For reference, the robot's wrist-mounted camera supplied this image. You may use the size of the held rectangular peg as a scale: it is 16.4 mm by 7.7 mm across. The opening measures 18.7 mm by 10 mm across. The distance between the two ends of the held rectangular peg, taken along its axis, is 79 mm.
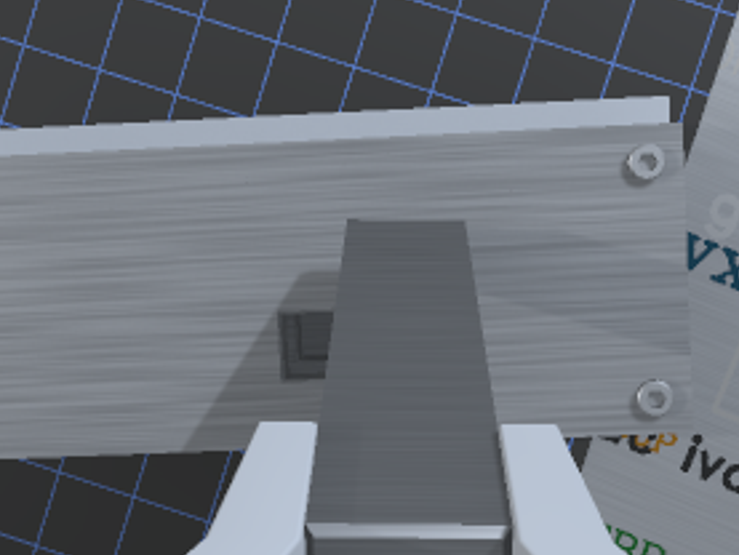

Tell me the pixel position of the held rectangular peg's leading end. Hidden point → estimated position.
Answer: (405, 244)
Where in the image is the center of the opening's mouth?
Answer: (345, 345)
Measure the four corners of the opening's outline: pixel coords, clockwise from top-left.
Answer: (280, 314), (406, 308), (409, 375), (284, 381)
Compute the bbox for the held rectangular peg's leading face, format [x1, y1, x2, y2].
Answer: [352, 222, 459, 265]
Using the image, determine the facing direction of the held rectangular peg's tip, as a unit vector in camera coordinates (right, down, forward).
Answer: [0.02, -0.33, 0.94]
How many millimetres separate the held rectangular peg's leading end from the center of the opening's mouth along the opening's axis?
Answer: Hard to tell from nearly end-on: probably 0 to 16 mm. A look from the side would settle it.
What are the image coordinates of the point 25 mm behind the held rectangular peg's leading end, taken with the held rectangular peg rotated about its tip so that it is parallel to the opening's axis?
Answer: (401, 256)
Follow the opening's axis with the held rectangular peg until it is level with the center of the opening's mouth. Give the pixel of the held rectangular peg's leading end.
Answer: (406, 241)
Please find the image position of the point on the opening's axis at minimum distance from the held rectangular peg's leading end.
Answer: (341, 352)
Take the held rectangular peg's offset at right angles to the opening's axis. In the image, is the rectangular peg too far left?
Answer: No
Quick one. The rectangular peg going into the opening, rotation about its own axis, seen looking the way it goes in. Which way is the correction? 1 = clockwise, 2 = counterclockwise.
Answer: 2
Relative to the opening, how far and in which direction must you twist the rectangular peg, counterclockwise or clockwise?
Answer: Twist it 3.4° counterclockwise.
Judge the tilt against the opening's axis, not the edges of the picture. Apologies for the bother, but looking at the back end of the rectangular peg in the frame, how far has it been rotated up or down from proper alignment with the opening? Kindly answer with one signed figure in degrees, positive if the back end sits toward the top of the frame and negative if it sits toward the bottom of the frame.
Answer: -15.8°
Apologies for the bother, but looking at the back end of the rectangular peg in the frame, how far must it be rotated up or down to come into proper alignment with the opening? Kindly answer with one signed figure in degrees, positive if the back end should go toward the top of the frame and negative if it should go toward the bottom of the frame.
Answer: +15.8°
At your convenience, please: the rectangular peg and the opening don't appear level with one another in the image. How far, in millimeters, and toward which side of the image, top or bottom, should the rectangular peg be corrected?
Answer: Toward the bottom, 15.4 mm
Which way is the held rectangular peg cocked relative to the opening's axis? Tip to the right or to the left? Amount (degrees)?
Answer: left, 1.4°
